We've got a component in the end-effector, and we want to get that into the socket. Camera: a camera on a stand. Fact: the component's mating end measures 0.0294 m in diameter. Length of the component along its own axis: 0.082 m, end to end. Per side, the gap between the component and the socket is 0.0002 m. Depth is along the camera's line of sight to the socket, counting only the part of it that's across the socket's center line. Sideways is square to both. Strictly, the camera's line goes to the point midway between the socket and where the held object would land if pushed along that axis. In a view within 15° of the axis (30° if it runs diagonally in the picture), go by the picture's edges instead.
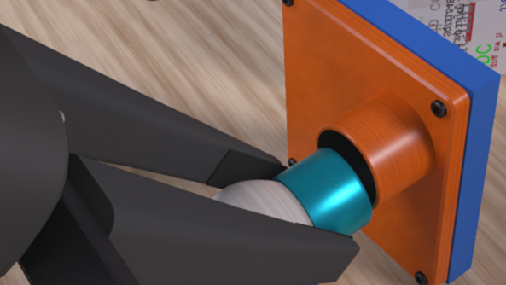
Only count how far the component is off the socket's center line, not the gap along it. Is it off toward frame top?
No
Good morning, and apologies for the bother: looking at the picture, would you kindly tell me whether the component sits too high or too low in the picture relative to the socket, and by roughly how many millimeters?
Too low, by 4 mm
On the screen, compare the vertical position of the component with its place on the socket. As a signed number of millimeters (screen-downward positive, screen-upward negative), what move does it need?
-4 mm
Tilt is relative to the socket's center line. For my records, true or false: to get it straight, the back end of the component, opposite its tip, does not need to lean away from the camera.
True
